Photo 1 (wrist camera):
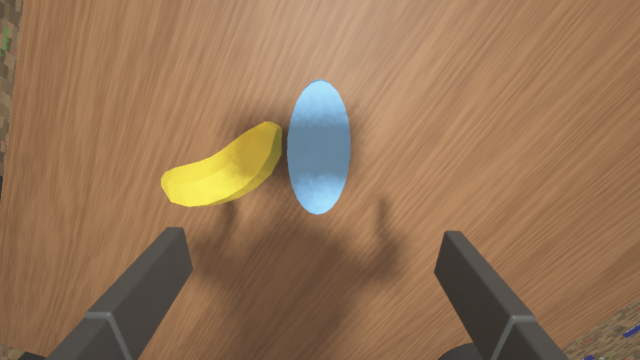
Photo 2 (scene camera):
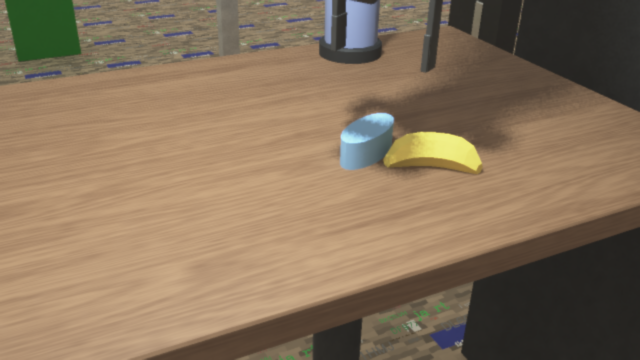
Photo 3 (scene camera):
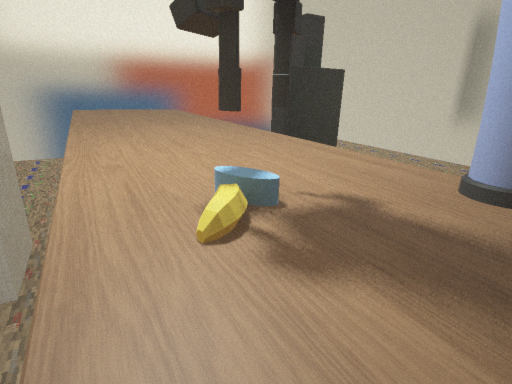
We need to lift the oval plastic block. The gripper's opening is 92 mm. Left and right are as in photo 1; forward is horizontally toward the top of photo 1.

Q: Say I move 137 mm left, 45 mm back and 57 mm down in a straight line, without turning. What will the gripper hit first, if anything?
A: Nothing
